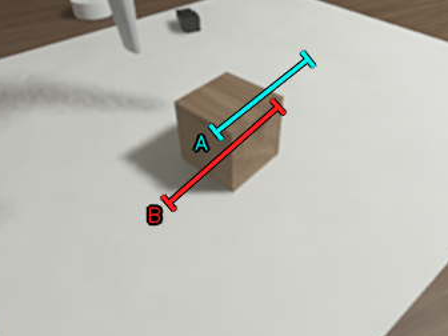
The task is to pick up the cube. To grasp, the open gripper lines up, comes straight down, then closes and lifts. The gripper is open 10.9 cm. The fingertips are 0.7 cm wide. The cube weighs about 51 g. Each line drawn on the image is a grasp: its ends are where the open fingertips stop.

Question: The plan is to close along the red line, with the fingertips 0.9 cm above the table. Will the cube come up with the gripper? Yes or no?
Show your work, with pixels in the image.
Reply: Open fingertips: [168, 203] and [278, 106]
Way in: clear.
The fingers overlap it by 3.5 cm from their tips.
Width at the pads: 4.3 cm
Once gripped, the pads press on it about 5° from head-on.
Weight: about 51 g
Center of mass: [229, 129], 0.2 cm horizontally from the middle of where it's gripped
The pads can hold that.
Answer: Yes
